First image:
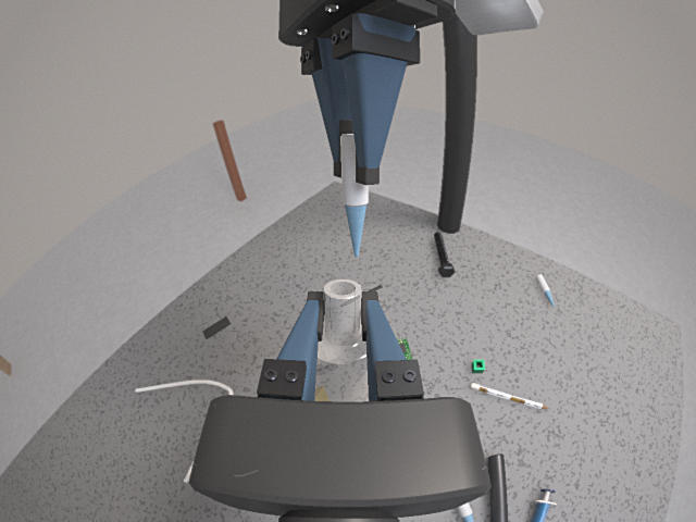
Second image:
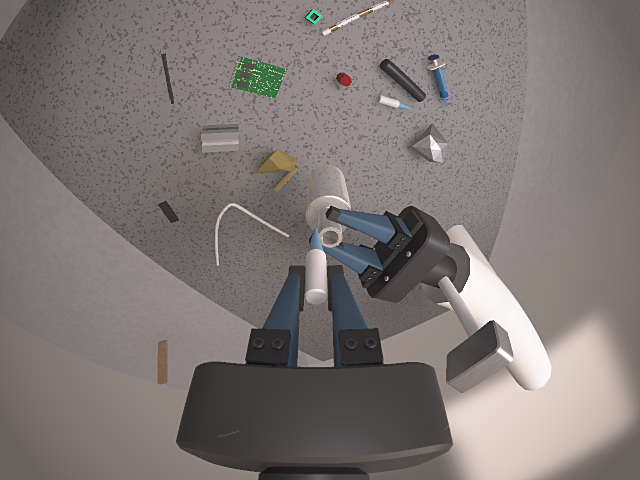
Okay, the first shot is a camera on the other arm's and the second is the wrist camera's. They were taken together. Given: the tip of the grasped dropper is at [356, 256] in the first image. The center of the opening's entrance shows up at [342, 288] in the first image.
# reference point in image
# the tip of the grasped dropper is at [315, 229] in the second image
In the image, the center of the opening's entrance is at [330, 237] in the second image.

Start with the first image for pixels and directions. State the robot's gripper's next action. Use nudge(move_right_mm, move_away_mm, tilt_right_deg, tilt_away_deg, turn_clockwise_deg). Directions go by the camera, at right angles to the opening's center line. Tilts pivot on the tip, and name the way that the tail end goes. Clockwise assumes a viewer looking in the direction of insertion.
nudge(-7.6, -17.6, 2, 2, 0)
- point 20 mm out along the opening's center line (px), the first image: [342, 253]
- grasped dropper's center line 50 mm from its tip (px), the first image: [354, 167]
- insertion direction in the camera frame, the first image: [0.00, 0.90, 0.43]
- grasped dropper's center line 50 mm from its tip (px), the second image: [316, 276]
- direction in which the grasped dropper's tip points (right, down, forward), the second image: [-0.02, -0.61, 0.79]
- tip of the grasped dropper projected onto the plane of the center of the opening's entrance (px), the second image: [315, 221]
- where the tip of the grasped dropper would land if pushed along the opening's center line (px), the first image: [356, 272]
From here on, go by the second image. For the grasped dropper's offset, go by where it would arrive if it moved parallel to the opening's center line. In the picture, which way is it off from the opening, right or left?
left
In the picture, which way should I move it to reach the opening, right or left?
right
